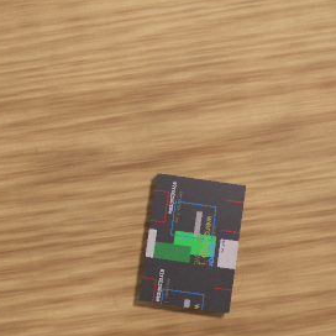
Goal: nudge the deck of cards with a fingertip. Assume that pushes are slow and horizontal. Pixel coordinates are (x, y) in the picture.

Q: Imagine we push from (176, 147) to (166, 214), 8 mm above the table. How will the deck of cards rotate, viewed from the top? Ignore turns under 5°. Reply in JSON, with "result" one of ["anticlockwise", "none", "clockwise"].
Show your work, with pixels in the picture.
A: In the picture, it goes mostly down.
The center of mass is at (193, 241).
The push's line passes left of the center of mass.
Pushing down, left of the center of mass, turns it counterclockwise.
Answer: {"result": "anticlockwise"}
